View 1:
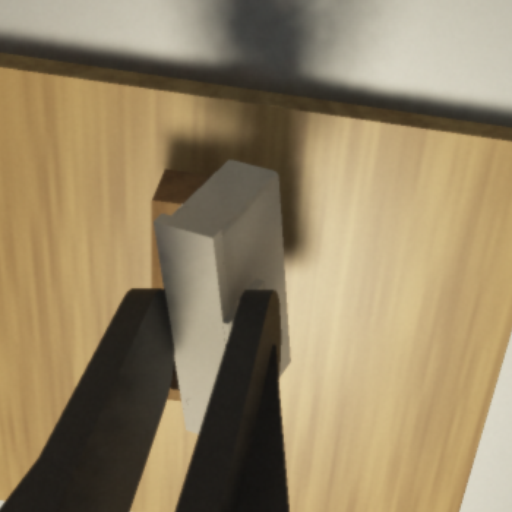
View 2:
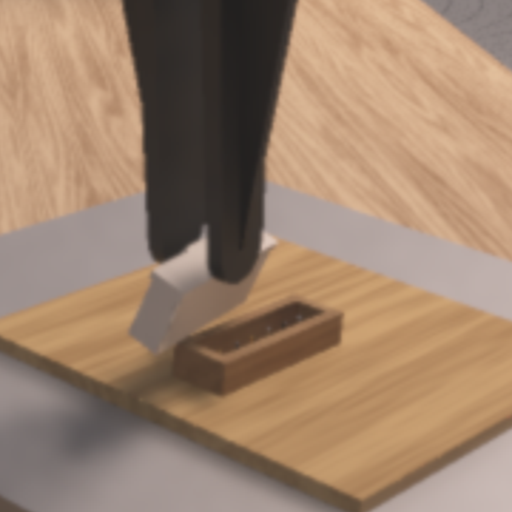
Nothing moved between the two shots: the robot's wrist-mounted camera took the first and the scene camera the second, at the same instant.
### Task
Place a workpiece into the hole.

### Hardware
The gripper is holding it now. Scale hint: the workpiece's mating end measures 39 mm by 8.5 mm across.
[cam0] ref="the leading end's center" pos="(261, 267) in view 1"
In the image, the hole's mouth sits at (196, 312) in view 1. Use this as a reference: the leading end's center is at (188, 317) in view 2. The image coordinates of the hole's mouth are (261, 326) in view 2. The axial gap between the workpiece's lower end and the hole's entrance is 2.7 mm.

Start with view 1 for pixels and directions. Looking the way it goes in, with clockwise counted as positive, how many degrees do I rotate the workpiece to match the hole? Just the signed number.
+8
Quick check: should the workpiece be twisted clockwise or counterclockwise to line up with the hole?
clockwise
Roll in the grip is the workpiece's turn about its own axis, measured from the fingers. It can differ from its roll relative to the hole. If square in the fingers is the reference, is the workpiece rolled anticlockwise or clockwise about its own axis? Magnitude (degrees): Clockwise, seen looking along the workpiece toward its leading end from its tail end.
0°
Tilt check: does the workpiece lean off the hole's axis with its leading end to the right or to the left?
Right
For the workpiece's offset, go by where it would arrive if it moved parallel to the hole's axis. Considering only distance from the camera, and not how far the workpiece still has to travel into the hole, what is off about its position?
It is too close to the camera
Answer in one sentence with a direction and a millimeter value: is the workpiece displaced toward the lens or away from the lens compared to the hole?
It is displaced 16 mm toward the lens.
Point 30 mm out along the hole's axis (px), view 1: (150, 463)
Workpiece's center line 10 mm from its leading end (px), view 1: (228, 307)
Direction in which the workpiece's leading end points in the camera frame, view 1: [0.33, -0.50, 0.80]
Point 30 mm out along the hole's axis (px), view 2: (274, 203)
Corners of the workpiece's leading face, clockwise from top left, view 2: (126, 333), (218, 281), (246, 301), (155, 356)
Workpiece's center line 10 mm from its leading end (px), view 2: (204, 283)
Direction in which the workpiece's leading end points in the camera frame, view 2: [-0.34, 0.83, 0.44]
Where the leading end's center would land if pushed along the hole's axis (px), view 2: (187, 328)
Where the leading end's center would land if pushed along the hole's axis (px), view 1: (264, 255)
